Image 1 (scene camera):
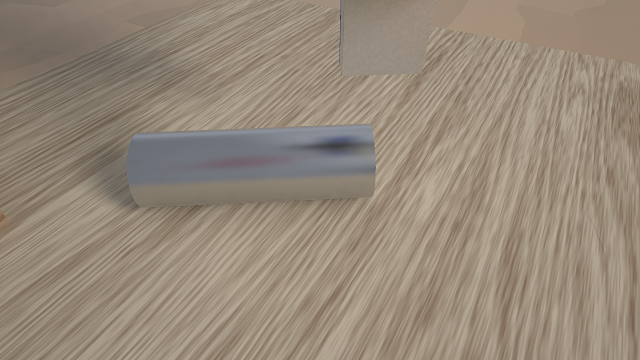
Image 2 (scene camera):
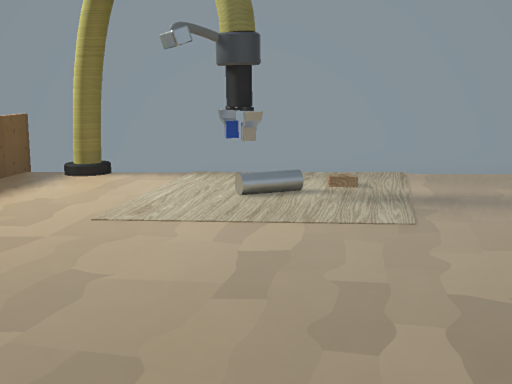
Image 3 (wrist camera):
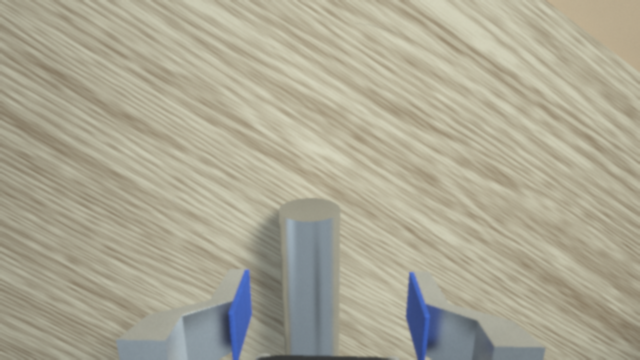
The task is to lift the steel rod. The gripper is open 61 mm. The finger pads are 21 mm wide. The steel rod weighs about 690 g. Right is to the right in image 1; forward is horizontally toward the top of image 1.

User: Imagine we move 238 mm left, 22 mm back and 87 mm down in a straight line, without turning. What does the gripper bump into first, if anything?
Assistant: The trapezoidal block
